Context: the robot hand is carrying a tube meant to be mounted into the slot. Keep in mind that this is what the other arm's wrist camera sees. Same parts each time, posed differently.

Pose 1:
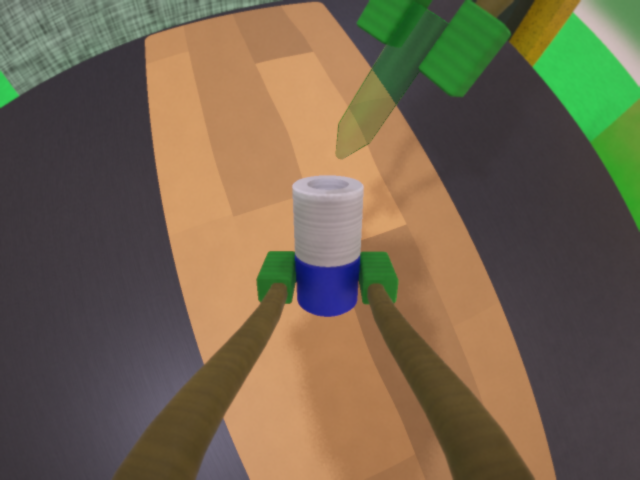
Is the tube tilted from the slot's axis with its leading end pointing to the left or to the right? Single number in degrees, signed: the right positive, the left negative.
-26
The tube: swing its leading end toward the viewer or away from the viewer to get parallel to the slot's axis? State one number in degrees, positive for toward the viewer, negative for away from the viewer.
24
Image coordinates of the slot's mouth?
[328, 183]
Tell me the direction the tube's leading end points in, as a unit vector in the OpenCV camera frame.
[-0.42, 0.58, 0.70]
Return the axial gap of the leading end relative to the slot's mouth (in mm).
7.2 mm

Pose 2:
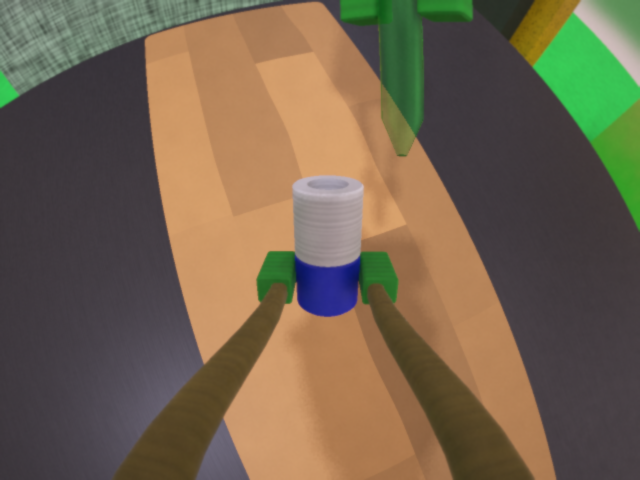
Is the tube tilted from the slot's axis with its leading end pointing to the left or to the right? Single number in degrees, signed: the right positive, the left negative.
2
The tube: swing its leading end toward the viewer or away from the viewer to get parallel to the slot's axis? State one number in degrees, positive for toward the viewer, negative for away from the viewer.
0
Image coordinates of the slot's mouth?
[328, 183]
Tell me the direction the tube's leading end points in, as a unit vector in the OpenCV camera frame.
[0.05, 0.90, 0.43]
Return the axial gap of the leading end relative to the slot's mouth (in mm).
10.1 mm

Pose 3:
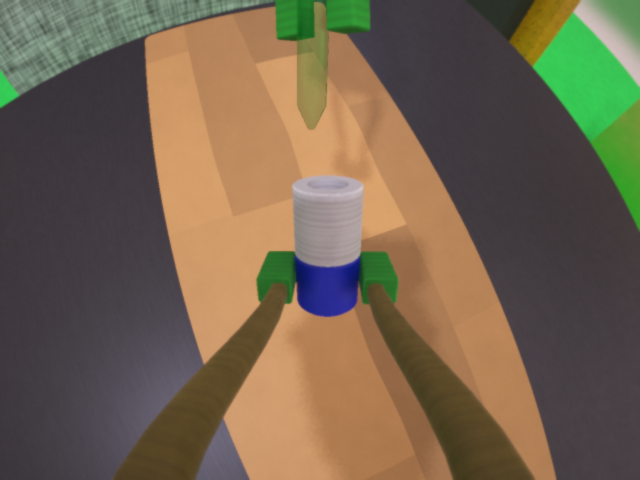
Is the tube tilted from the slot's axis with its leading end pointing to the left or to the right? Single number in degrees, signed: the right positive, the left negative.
-2
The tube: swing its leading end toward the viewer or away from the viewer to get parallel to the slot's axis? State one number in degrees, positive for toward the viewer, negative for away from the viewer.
16
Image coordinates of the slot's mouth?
[328, 183]
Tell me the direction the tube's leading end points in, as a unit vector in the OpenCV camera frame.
[-0.03, 0.74, 0.67]
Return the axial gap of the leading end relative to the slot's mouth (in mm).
11.4 mm

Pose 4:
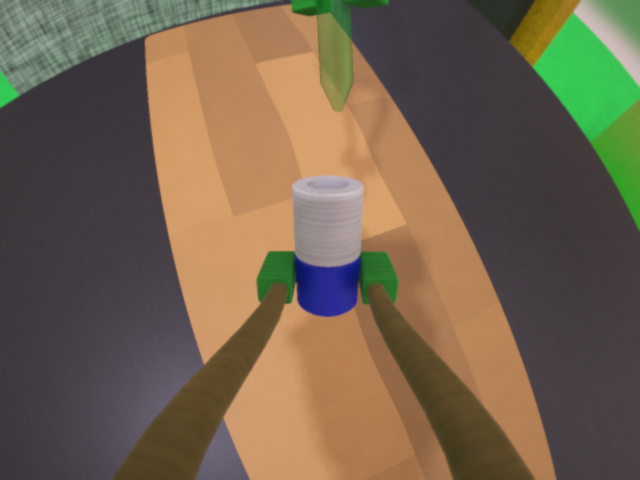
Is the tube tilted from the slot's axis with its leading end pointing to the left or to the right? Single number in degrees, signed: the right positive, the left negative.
2
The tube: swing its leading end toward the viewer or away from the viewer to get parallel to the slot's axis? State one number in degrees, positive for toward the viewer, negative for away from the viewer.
-2
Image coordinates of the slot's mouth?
[328, 183]
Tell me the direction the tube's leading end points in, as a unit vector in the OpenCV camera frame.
[0.04, 0.92, 0.40]
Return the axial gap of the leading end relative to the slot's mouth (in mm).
17.3 mm

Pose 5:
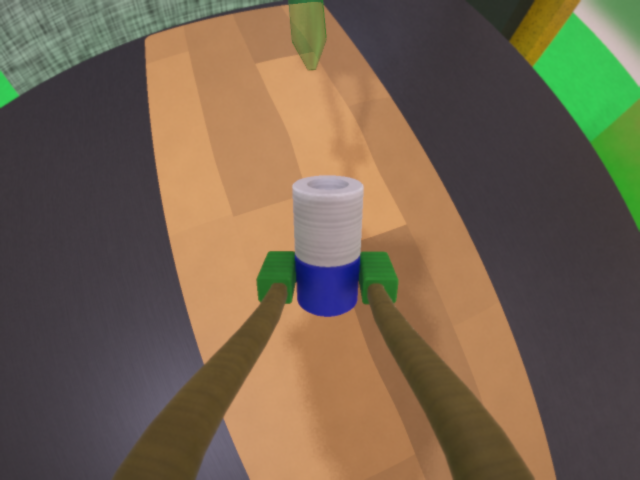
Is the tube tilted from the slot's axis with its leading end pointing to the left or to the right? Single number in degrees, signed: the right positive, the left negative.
5
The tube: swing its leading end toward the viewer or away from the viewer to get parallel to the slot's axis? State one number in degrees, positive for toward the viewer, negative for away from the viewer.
-5
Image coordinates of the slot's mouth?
[328, 183]
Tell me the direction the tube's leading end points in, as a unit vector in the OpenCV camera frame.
[0.08, 0.93, 0.36]
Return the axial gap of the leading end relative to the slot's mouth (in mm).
27.7 mm

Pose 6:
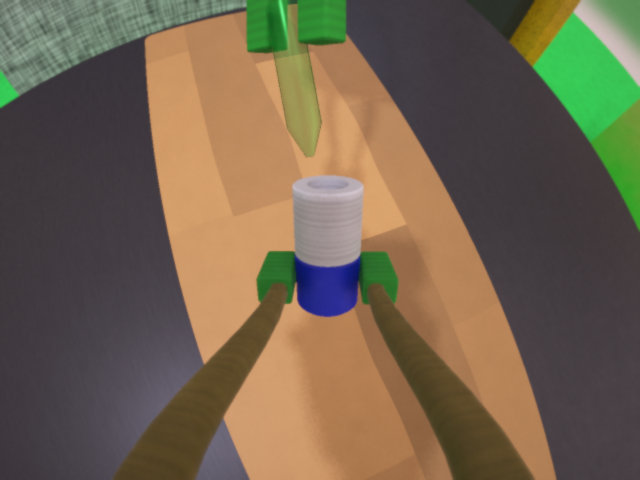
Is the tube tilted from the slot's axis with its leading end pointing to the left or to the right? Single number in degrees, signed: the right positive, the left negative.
10
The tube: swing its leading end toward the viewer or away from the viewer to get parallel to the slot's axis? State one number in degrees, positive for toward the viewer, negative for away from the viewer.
-8
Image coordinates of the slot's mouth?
[328, 183]
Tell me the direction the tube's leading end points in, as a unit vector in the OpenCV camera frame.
[0.17, 0.94, 0.29]
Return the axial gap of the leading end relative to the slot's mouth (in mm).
7.0 mm

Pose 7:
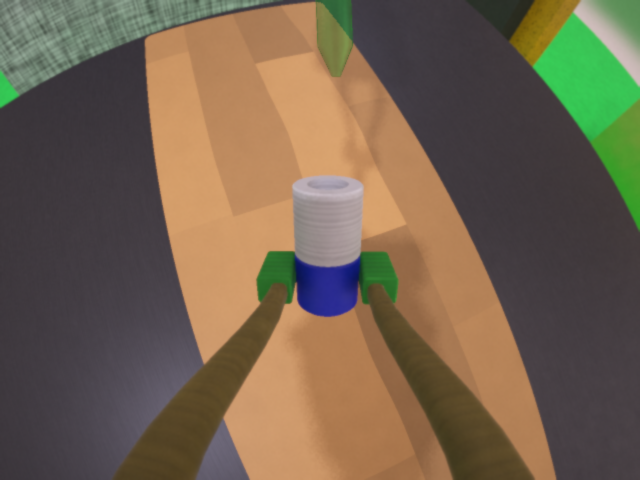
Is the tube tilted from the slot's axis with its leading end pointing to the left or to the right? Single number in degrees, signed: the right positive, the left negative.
2
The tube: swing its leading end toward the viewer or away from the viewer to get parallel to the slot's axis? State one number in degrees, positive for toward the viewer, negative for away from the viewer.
-2
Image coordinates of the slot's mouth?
[328, 183]
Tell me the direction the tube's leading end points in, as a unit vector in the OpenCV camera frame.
[0.03, 0.91, 0.40]
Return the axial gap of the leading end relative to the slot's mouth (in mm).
25.9 mm

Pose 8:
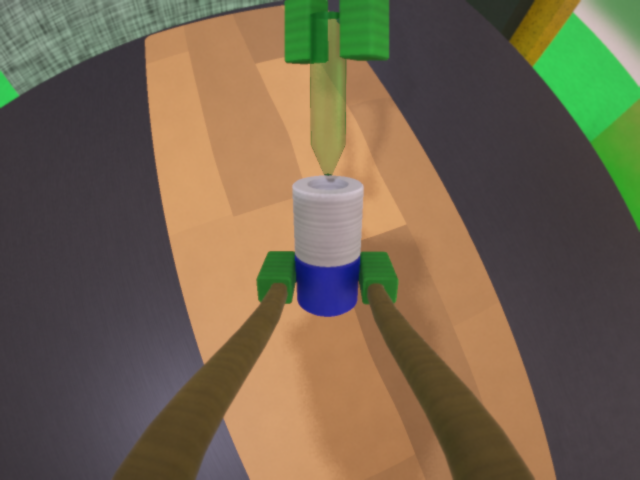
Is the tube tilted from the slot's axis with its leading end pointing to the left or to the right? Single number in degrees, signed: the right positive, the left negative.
0
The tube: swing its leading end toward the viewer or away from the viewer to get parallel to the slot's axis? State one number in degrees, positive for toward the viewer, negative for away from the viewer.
0
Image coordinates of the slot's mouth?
[328, 183]
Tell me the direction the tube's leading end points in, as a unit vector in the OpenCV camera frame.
[0.00, 0.90, 0.43]
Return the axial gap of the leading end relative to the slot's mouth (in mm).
2.3 mm
